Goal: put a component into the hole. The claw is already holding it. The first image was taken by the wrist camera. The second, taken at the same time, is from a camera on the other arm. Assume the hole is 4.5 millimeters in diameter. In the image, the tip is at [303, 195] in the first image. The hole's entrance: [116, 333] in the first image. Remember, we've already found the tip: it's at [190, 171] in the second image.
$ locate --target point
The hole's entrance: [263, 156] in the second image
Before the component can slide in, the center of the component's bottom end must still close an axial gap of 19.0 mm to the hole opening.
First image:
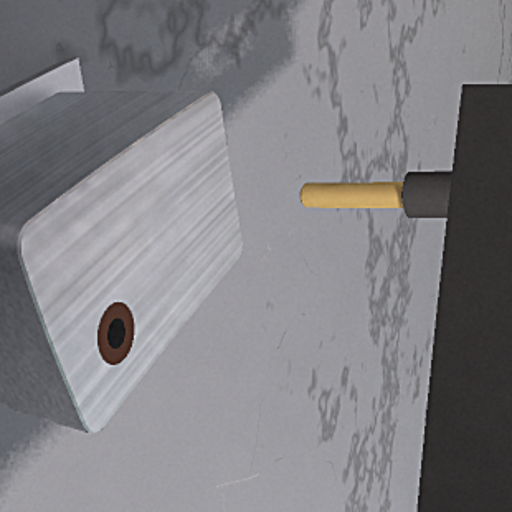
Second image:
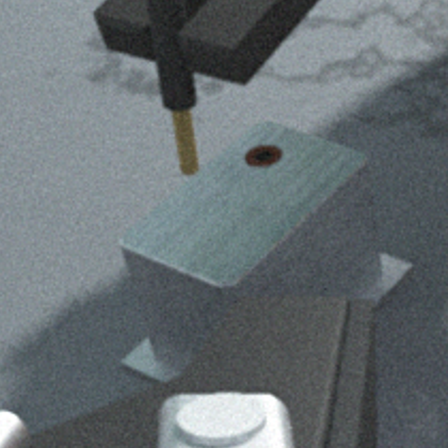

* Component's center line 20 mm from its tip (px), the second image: [178, 93]
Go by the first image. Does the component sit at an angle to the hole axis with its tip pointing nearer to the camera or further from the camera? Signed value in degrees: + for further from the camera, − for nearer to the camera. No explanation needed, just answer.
4
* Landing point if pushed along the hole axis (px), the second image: [206, 240]
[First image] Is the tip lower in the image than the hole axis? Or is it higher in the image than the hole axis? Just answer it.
Higher
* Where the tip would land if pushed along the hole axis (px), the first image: [203, 187]
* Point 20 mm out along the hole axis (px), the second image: [249, 85]
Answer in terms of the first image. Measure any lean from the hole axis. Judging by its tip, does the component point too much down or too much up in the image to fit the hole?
down
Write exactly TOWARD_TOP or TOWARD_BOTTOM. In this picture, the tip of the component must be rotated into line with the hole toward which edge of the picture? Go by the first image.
TOWARD_TOP
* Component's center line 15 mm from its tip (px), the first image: [390, 194]
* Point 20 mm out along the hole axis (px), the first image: [234, 354]
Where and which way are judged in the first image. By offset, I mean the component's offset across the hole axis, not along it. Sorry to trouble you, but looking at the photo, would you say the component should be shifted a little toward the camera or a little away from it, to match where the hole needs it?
toward
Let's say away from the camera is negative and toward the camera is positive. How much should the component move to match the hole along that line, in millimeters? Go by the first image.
+20.8 mm
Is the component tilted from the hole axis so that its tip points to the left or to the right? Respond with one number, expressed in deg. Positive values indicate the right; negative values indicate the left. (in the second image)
-4
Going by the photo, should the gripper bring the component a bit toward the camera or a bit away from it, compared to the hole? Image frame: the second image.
A bit away from the camera, 27.2 mm.
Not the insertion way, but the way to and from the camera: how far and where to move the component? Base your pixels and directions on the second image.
27.2 mm farther from the camera
